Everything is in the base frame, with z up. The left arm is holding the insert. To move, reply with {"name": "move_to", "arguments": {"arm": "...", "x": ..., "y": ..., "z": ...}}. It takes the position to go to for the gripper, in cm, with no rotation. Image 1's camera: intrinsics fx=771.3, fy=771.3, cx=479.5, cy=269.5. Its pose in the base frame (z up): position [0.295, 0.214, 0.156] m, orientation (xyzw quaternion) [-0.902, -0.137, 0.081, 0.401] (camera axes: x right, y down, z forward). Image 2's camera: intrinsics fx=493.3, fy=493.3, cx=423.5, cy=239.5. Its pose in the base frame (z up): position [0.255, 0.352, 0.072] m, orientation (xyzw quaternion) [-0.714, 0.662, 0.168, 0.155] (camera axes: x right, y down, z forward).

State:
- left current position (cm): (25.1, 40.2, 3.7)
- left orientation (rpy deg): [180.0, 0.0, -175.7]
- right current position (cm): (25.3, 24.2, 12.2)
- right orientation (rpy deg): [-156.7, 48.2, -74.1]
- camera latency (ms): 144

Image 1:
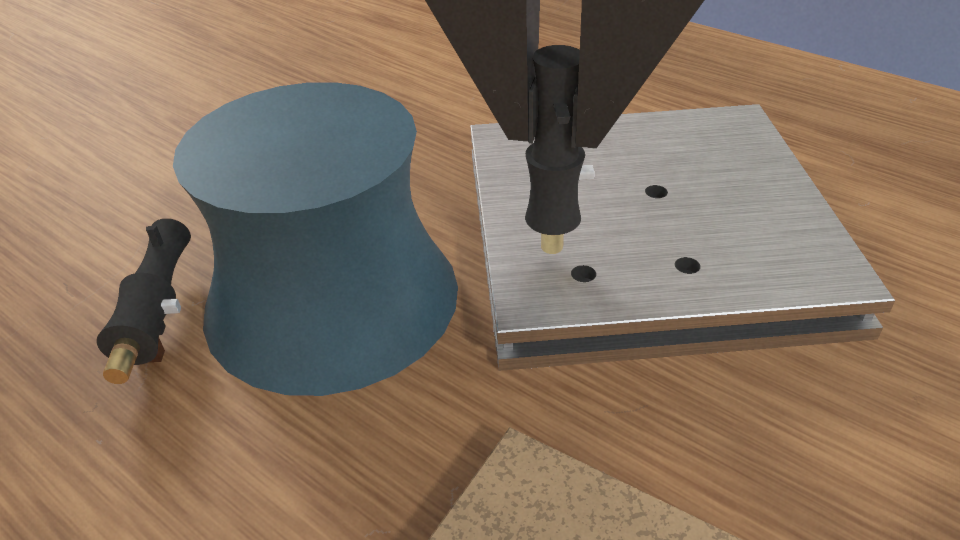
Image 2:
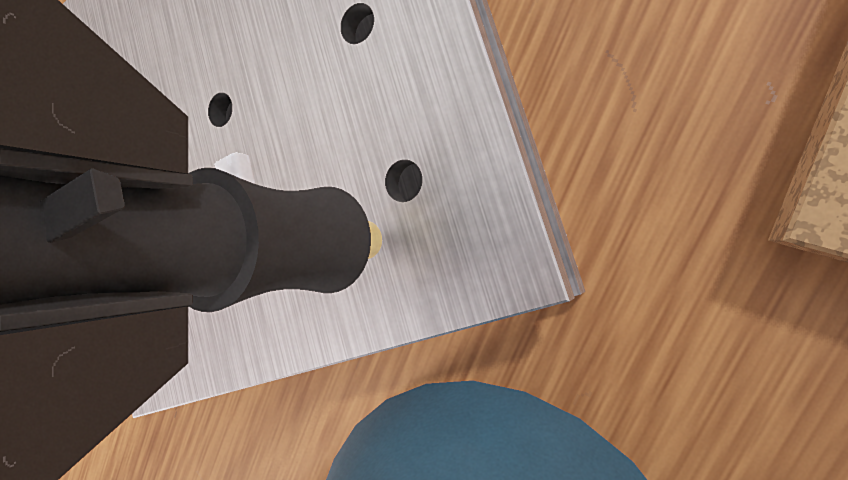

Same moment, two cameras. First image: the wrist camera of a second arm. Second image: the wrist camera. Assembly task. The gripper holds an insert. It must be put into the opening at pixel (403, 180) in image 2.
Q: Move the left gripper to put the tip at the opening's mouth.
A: {"name": "move_to", "arguments": {"arm": "left", "x": 26.3, "y": 39.8, "z": 3.2}}
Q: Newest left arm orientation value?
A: [180.0, 0.0, -175.7]
